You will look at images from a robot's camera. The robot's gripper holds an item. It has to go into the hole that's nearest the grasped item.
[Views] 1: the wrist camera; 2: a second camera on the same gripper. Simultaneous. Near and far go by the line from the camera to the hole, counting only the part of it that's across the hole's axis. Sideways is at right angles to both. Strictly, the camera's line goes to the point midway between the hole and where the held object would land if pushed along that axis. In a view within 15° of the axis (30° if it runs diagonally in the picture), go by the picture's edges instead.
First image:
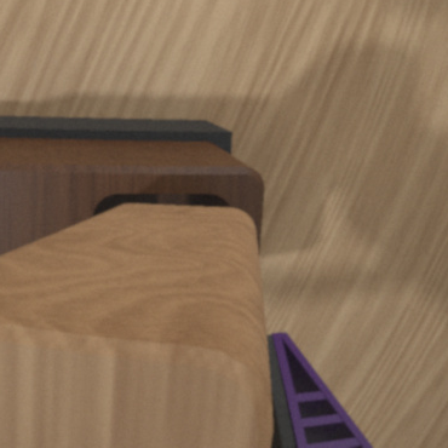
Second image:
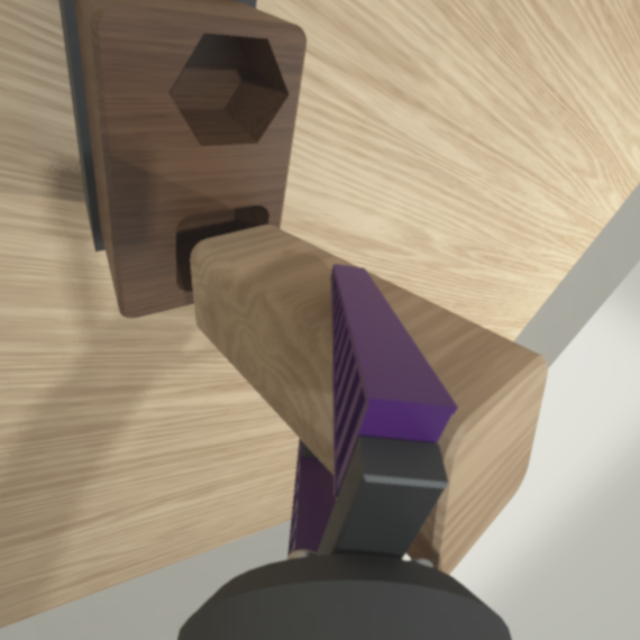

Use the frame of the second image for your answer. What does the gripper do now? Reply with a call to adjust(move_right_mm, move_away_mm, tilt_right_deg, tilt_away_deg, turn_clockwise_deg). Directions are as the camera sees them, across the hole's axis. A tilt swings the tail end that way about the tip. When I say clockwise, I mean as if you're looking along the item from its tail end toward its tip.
adjust(0.4, -2.3, -14, 11, 0)
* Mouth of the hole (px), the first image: [161, 261]
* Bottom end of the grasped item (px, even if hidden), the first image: [177, 279]
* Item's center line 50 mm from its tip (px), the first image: [146, 334]
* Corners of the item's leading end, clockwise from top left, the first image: [110, 205], [253, 212], [242, 350], [104, 339]
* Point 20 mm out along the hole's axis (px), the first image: [170, 285]
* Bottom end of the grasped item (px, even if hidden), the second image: [238, 276]
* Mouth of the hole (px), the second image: [223, 249]
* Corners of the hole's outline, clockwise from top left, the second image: [175, 216], [271, 203], [262, 275], [176, 295]
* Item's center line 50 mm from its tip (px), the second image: [311, 329]
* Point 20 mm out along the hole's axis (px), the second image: [239, 276]
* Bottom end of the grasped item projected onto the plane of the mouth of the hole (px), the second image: [224, 252]
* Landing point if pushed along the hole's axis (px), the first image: [169, 259]

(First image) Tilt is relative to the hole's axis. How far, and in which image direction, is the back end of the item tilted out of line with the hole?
11° to the left
